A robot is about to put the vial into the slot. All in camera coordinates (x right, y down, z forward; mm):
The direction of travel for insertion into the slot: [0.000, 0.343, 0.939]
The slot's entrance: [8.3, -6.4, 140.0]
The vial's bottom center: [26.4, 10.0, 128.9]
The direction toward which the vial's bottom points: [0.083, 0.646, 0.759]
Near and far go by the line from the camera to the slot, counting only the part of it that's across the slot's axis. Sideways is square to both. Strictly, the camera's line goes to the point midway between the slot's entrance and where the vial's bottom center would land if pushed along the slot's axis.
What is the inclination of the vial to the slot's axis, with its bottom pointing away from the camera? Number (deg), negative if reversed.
-17
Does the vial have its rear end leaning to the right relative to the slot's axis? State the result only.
No
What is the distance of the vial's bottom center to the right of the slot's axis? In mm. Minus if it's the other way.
24
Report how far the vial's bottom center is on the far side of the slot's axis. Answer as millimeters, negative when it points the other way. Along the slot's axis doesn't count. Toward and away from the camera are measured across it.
-11
